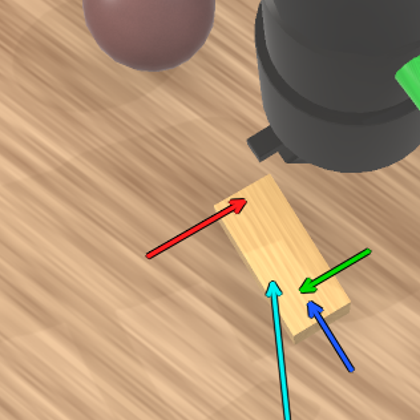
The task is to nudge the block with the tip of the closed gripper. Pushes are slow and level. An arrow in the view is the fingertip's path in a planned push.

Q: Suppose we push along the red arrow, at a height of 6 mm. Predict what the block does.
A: It slides, and turns clockwise by about 35° (seen from above).

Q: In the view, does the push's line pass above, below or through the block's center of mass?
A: Above it

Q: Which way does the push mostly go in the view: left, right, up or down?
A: right
